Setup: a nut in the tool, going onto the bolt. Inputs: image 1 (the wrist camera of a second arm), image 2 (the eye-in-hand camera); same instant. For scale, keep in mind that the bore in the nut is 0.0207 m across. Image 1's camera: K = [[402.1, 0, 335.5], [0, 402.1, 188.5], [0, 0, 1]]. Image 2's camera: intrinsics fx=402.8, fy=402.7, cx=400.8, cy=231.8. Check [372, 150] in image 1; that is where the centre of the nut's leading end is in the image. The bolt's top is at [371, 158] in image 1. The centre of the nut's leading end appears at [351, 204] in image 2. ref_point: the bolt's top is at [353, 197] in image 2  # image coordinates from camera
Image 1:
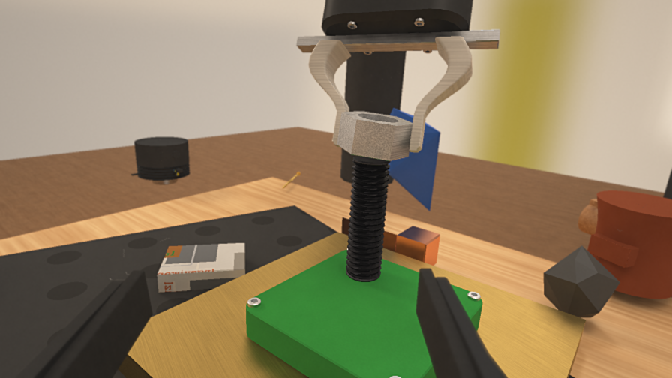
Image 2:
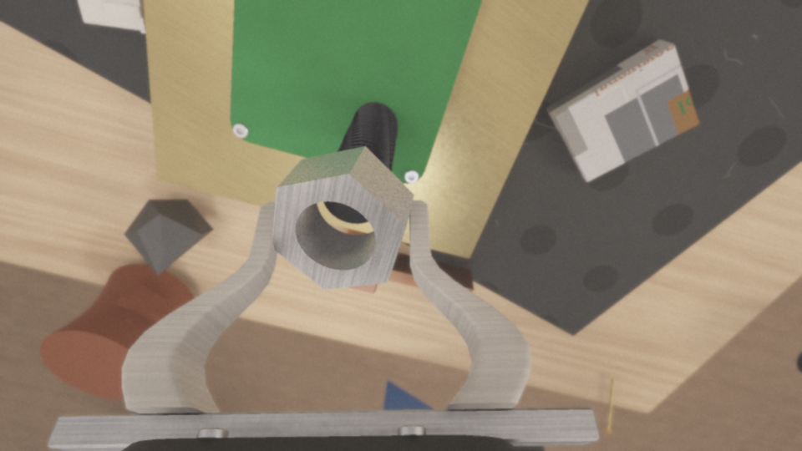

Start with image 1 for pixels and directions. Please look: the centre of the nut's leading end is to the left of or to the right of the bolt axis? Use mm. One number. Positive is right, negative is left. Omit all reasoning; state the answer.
0.0
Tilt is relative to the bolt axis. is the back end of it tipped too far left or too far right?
right
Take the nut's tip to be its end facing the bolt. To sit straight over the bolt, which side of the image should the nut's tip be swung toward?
Right
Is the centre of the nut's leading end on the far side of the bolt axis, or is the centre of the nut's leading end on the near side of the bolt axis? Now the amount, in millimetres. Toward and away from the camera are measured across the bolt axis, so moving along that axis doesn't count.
Far side, 0.2 mm
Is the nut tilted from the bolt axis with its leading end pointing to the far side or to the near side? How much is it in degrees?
Far side, 1°
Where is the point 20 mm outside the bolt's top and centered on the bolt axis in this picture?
[374, 119]
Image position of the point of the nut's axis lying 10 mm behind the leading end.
[375, 131]
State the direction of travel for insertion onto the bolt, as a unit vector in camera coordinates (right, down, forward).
[-0.05, 0.96, 0.29]
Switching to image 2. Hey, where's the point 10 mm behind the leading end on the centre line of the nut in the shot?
[342, 222]
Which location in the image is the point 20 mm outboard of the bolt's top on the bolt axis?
[342, 235]
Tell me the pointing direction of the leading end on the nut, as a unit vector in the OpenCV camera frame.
[0.14, -0.55, 0.83]
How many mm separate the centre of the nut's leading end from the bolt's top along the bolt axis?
4.0 mm
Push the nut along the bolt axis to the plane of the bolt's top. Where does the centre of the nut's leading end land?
[353, 197]
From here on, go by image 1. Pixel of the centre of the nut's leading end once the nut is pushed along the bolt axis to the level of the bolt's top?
[371, 158]
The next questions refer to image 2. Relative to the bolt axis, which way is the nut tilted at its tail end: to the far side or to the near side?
Far side
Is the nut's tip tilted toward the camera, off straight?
Yes.
